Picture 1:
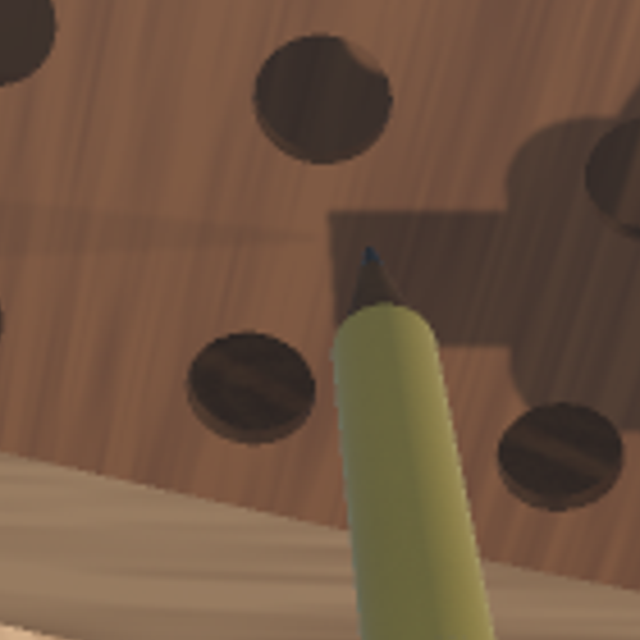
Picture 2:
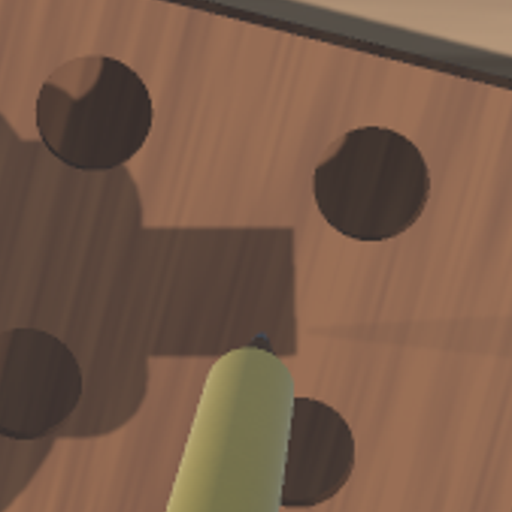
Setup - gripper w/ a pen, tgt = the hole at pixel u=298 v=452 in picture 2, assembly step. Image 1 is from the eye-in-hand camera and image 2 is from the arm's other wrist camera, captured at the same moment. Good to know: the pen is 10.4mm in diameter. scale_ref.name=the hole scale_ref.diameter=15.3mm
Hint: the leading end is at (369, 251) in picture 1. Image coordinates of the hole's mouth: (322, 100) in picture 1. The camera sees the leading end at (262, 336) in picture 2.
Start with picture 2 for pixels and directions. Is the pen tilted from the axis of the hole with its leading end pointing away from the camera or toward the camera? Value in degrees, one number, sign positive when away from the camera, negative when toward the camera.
-0.9
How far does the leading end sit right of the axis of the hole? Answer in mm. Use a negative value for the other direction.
-1.7
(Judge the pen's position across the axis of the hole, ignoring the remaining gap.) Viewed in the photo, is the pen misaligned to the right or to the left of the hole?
Left
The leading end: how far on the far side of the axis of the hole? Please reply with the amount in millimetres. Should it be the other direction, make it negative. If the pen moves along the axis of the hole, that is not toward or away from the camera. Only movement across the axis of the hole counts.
-17.3
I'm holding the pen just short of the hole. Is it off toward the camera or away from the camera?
It's off toward the camera.
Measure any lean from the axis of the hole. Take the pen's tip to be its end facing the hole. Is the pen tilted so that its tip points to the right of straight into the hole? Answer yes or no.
yes
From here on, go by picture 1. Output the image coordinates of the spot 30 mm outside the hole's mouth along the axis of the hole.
(303, 219)
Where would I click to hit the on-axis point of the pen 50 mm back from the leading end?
(403, 483)
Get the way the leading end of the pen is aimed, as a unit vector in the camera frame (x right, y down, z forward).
[-0.10, -0.38, 0.92]
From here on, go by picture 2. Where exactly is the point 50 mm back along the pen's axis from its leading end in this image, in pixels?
(233, 464)
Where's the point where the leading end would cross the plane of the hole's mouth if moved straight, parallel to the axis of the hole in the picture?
(261, 330)
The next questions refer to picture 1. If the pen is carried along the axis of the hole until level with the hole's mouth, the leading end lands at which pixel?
(370, 238)
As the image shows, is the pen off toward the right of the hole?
Yes
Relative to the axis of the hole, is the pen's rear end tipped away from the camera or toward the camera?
Toward
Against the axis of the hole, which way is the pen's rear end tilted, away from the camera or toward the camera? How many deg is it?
Toward, 2.7°
